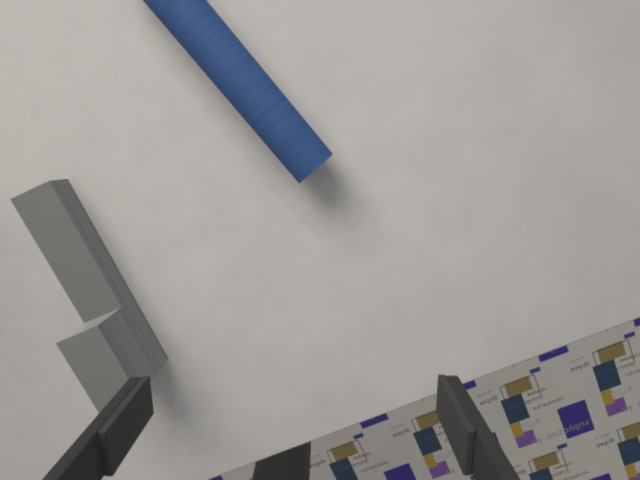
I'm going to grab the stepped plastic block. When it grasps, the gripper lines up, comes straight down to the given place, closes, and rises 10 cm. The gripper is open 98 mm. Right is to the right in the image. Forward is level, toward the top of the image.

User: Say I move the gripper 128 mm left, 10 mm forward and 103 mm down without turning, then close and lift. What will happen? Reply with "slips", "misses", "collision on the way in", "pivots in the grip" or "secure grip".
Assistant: misses

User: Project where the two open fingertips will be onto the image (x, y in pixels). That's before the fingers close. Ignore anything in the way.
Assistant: (10, 275) and (173, 274)

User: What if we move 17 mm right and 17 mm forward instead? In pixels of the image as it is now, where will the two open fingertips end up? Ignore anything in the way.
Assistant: (197, 348) and (489, 347)

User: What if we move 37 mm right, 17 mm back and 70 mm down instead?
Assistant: (280, 344) and (467, 343)

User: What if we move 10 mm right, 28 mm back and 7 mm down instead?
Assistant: (194, 448) and (453, 448)

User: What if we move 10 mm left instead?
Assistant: (122, 394) and (406, 392)

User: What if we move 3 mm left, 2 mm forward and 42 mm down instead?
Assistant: (185, 334) and (404, 333)

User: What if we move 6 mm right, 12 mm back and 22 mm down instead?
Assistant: (192, 387) and (434, 386)

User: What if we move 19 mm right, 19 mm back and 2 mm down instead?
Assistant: (212, 438) and (486, 437)

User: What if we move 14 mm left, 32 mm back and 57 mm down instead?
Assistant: (178, 384) and (373, 383)
